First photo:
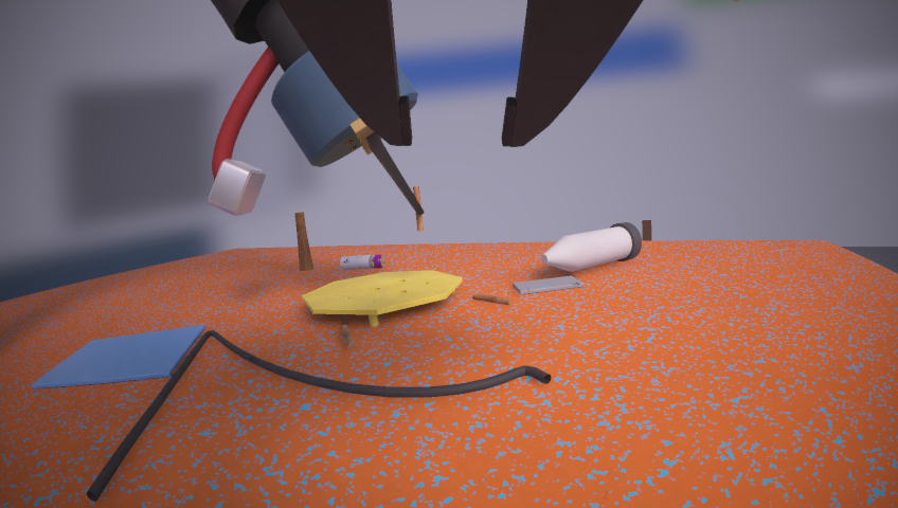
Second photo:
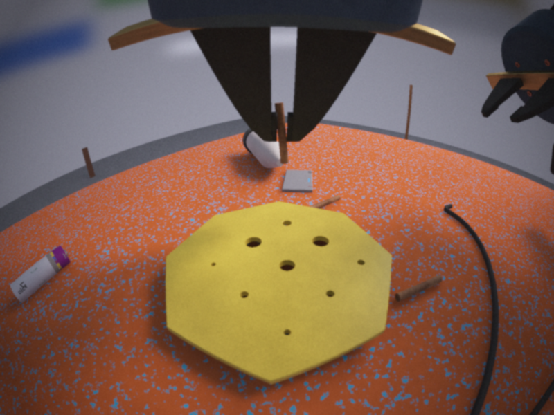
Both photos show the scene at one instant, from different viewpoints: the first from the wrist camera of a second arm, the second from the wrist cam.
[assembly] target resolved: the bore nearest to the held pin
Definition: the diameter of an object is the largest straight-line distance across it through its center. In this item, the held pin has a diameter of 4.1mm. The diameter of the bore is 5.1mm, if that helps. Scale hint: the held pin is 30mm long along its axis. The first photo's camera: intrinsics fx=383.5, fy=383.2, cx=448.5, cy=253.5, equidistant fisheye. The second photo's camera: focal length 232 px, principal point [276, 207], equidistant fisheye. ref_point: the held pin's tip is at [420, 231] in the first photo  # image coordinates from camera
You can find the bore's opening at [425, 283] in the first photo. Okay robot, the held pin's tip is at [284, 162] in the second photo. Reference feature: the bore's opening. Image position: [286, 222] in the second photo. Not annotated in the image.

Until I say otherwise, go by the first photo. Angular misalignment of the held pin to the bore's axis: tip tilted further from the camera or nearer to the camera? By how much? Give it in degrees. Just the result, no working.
4° nearer

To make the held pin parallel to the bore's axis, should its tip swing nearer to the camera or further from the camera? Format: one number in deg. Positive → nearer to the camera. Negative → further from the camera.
-4
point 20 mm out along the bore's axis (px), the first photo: [421, 254]
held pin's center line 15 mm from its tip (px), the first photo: [418, 208]
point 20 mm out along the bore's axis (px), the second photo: [286, 191]
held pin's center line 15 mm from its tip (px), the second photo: [281, 133]
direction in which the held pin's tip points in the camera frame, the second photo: [0.10, 0.86, 0.50]
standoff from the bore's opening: 3.54 cm
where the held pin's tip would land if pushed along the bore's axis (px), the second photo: [286, 222]
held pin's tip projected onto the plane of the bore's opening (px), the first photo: [426, 283]
